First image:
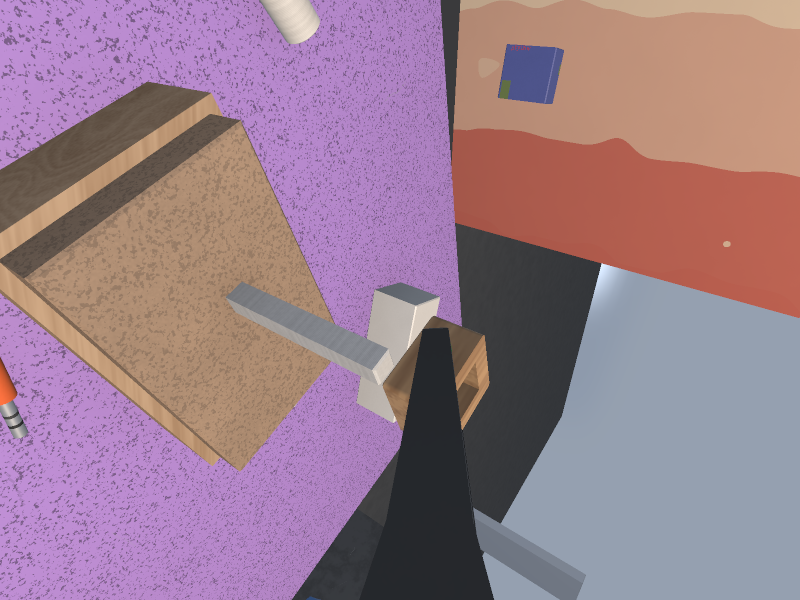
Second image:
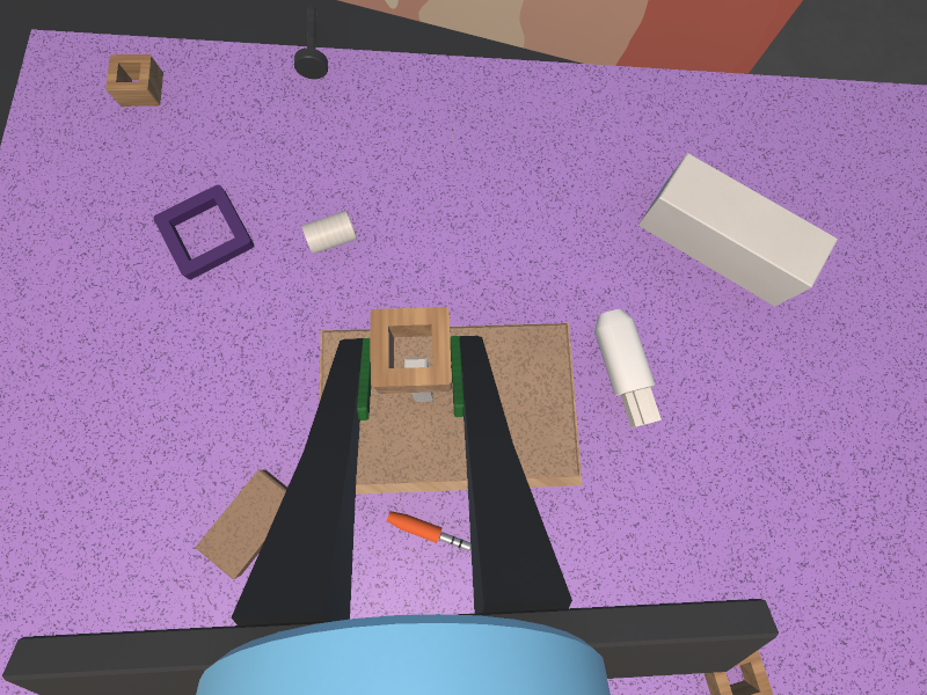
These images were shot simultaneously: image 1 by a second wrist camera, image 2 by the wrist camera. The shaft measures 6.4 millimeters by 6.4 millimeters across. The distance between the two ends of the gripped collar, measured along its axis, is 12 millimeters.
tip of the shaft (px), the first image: (385, 368)
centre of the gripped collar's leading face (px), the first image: (416, 373)
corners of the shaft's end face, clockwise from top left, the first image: (389, 353), (394, 365), (381, 383), (376, 370)
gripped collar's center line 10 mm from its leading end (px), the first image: (455, 391)
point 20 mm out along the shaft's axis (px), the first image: (463, 405)
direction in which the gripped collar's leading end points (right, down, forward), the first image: [-0.81, -0.31, 0.49]
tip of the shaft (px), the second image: (415, 368)
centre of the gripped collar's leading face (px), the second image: (414, 356)
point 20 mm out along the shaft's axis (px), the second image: (410, 353)
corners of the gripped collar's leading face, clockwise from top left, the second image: (377, 321), (449, 319), (451, 391), (377, 393)
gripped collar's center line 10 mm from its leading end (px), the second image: (411, 348)
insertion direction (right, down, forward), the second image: [-0.02, 0.22, 0.98]
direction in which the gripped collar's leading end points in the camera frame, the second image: [-0.01, 0.22, 0.98]
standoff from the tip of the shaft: 7.0 mm
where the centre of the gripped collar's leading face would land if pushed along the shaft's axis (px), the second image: (415, 361)
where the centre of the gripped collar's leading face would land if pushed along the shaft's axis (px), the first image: (390, 361)
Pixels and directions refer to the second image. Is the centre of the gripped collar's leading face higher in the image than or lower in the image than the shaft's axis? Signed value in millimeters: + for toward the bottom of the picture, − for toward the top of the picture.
-2.1
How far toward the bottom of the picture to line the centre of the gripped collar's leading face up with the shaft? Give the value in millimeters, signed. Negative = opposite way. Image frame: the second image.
2.1
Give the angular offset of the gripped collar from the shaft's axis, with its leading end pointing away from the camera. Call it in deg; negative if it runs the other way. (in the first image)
0
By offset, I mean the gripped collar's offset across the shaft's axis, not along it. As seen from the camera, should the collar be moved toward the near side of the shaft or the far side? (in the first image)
near
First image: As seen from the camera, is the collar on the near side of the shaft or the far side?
far
